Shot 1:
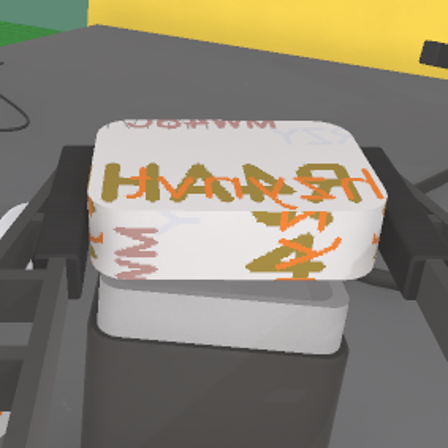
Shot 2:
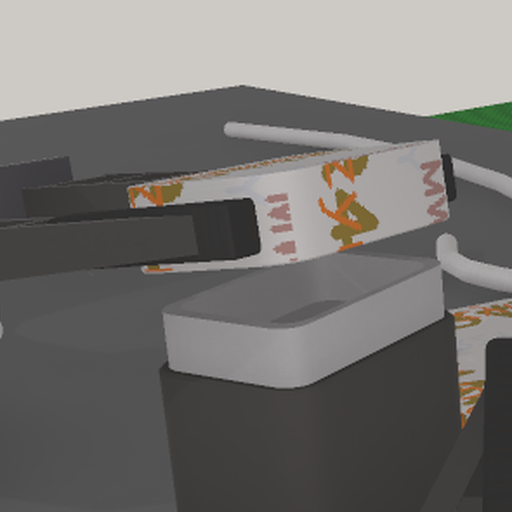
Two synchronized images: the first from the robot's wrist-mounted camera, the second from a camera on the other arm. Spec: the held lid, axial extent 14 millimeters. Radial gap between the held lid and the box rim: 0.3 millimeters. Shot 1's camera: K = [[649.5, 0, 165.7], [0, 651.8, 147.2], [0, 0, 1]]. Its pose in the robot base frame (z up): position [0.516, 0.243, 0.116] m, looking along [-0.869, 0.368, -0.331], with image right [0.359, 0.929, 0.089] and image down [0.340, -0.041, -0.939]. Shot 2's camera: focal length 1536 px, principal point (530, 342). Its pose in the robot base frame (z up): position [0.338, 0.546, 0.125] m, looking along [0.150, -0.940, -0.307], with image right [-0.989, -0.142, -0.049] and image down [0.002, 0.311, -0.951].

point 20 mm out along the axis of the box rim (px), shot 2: (295, 170)
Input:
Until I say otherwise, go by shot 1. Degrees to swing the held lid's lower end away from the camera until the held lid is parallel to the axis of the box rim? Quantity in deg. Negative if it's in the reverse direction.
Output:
-8
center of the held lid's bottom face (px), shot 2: (302, 244)
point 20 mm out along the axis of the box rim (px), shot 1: (233, 162)
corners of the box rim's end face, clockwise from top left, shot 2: (150, 311), (320, 246), (450, 260), (290, 331)
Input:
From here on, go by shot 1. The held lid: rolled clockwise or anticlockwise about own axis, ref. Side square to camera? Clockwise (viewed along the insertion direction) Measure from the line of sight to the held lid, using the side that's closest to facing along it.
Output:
anticlockwise
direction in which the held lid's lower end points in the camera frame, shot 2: [0.13, 0.98, 0.18]
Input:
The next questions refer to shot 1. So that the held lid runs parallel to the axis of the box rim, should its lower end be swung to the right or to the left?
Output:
left
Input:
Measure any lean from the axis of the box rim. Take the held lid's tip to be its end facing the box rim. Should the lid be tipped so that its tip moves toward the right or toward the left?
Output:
Its tip should move toward the left.
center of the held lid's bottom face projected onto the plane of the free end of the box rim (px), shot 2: (306, 285)
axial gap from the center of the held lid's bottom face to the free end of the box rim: 7.3 mm
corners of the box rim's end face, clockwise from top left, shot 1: (113, 214), (320, 233), (355, 310), (97, 287)
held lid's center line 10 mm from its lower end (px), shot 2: (293, 186)
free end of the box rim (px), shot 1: (221, 257)
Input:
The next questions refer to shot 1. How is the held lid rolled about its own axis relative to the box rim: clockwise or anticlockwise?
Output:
anticlockwise
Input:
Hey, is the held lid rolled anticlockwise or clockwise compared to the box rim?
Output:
anticlockwise
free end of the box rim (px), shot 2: (306, 284)
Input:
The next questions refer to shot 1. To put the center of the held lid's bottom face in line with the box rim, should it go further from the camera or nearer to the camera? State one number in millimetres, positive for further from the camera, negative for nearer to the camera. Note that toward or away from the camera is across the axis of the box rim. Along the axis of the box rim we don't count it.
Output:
0.0
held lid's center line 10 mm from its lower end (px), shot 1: (229, 178)
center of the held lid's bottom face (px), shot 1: (226, 223)
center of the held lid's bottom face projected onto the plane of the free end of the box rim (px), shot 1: (221, 257)
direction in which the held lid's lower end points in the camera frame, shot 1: [-0.02, 0.89, 0.45]
